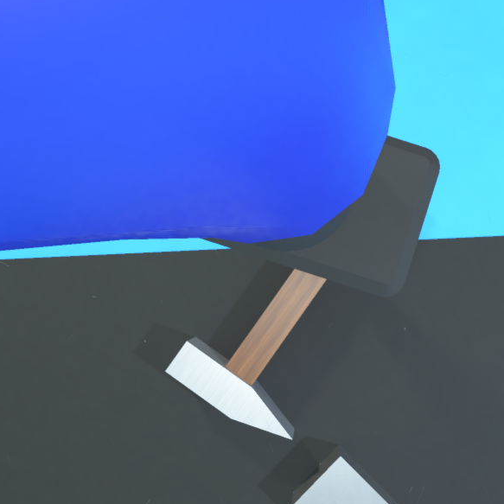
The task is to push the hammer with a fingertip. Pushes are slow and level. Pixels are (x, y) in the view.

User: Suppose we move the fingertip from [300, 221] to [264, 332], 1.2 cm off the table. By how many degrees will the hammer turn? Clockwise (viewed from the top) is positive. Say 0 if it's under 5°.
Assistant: 18
